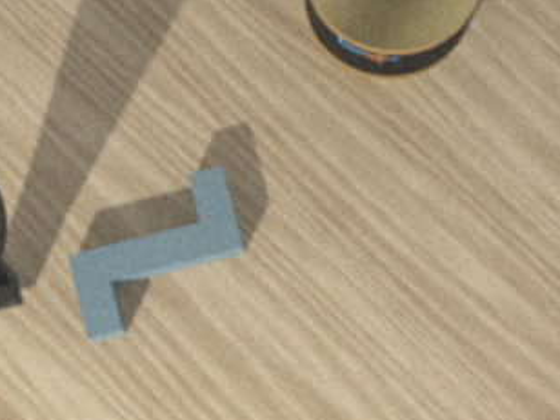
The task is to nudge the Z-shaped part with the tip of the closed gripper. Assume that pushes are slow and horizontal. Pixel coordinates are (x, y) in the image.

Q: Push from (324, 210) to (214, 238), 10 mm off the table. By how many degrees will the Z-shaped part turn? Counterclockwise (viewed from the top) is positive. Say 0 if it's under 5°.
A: 0
